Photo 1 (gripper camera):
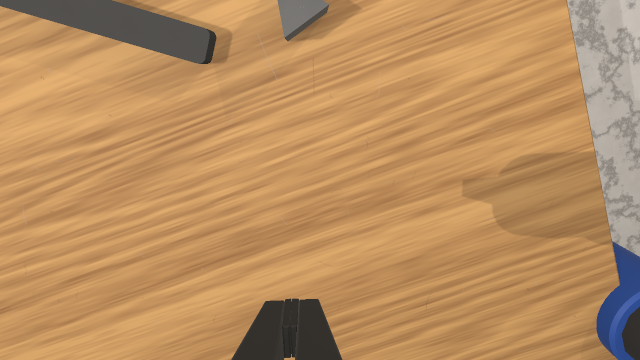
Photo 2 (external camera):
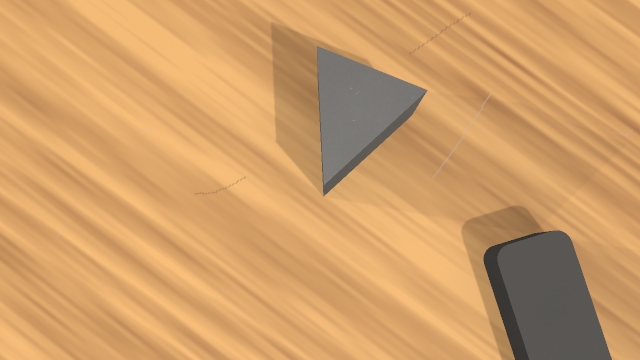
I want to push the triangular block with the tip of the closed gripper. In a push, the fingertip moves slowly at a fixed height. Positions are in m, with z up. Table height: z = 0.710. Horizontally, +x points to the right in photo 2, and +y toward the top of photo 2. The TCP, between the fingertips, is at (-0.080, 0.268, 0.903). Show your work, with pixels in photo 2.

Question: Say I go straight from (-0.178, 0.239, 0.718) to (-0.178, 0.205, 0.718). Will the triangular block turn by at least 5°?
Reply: Center of mass: (353, 119)
Path: (371, 7) to (370, 103)
Looking along the push, its line passes 0.006 m left of the center of mass.
Pushing on the left turns it clockwise.
Answer: Yes
